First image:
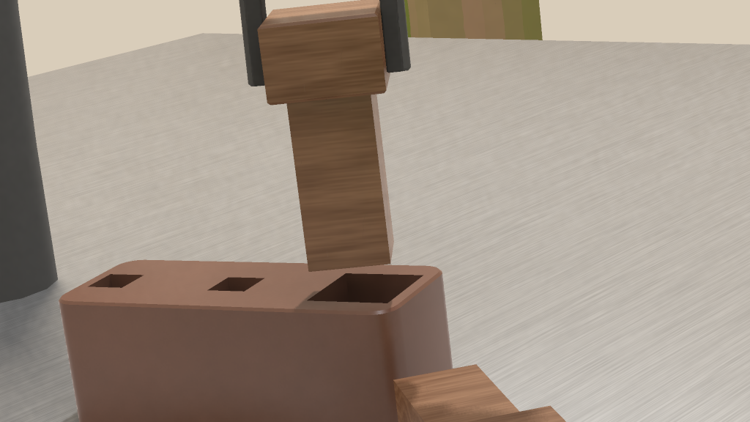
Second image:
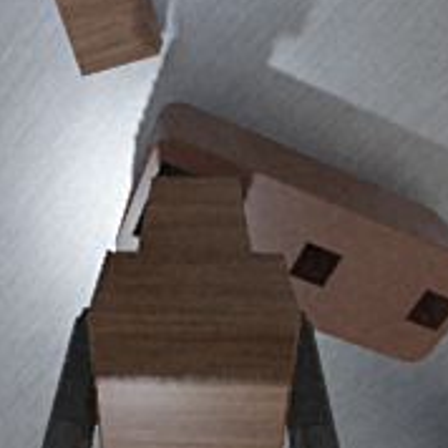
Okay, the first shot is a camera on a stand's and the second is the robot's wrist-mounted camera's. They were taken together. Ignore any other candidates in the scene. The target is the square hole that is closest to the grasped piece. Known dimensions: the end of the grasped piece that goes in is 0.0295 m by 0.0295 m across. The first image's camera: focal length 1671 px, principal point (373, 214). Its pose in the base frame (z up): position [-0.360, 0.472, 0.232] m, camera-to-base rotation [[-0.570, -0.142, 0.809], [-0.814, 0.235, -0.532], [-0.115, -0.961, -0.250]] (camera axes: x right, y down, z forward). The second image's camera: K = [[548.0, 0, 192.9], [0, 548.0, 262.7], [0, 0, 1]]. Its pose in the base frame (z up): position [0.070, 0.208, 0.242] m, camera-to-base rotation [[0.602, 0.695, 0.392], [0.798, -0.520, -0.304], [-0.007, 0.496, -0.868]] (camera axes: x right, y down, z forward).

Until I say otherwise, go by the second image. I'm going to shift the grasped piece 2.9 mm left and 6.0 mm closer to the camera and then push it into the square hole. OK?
Not yet. That move goes the wrong way. Turn the grasped piece 22° clockwise, as seen from its tail end. Shift the grasped piece 2.9 mm left and 6.0 mm farther from the camera. Then slide it straight in.
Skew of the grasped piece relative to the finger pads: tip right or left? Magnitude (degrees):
0°
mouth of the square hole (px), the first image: (365, 287)
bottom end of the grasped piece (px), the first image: (352, 256)
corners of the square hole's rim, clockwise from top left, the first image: (306, 300), (345, 273), (423, 275), (387, 303)
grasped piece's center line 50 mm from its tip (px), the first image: (335, 122)
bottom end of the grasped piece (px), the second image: (194, 216)
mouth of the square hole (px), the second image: (186, 215)
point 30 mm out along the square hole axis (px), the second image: (184, 253)
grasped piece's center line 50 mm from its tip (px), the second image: (193, 294)
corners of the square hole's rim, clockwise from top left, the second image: (162, 160), (244, 194), (208, 264), (131, 235)
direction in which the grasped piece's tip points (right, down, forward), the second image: [0.01, -0.50, 0.87]
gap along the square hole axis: 14.2 mm
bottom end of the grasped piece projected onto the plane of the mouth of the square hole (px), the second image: (194, 200)
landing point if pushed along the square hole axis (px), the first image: (356, 293)
